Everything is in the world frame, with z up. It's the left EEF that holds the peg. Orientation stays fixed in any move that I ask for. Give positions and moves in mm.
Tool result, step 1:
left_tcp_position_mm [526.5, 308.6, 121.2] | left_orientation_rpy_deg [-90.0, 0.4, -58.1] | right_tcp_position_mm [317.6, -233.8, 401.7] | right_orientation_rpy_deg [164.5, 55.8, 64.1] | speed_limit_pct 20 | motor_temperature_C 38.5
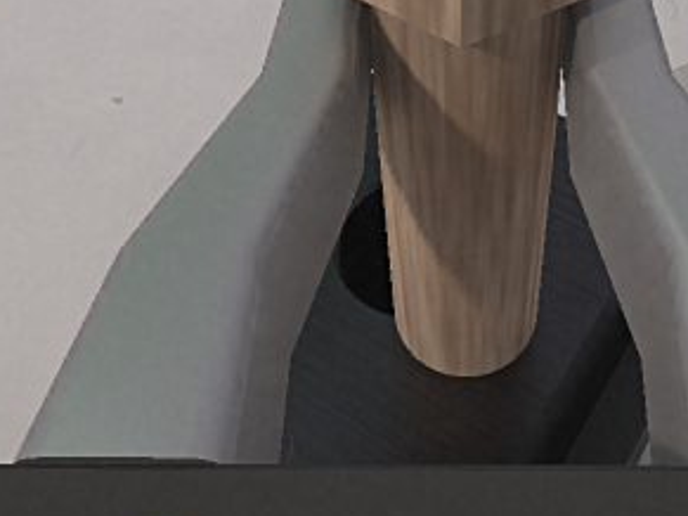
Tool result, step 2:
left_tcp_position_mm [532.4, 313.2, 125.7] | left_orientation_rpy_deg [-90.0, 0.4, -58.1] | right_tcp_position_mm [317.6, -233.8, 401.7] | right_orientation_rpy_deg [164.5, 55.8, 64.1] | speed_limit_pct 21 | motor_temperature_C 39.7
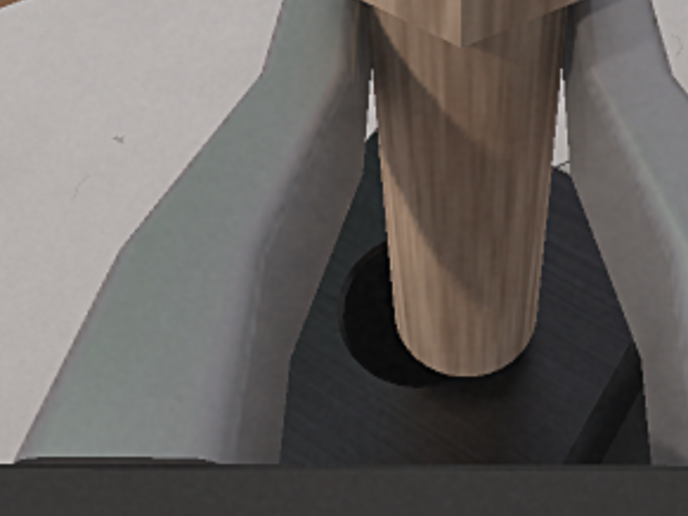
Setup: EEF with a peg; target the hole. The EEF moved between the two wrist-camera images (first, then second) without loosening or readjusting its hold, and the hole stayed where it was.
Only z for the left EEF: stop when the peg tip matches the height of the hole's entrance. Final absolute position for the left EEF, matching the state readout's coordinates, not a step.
[532.4, 313.2, 121.0]
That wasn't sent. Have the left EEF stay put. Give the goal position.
[532.4, 313.2, 125.7]
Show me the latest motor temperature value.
39.7 C
